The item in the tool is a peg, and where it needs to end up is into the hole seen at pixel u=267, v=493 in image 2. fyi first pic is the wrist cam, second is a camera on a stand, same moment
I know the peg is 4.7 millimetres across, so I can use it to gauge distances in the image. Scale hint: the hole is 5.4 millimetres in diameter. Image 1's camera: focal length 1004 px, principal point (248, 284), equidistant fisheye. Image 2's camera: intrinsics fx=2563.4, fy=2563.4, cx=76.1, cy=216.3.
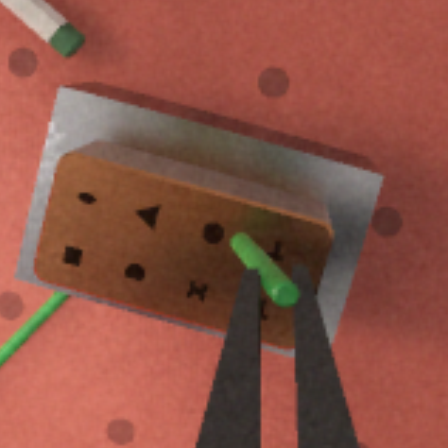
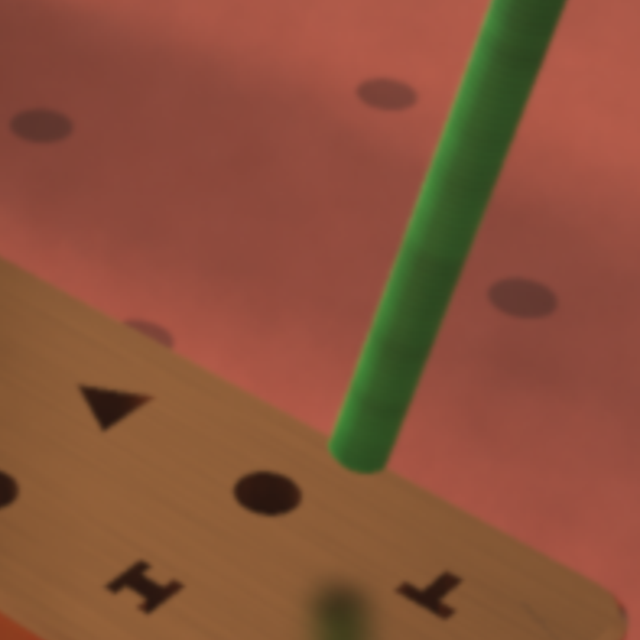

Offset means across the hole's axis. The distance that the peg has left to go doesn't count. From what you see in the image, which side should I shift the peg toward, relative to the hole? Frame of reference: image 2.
The left
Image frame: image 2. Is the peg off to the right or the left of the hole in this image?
The right
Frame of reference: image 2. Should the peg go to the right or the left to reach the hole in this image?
The left
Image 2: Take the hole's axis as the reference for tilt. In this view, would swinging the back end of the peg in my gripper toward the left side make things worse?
No
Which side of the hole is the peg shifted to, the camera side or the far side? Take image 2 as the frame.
The camera side, 2.9 mm.
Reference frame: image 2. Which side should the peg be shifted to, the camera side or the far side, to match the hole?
The far side, 2.9 mm.
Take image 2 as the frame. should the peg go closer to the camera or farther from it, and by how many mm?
farther from the camera, 2.9 mm
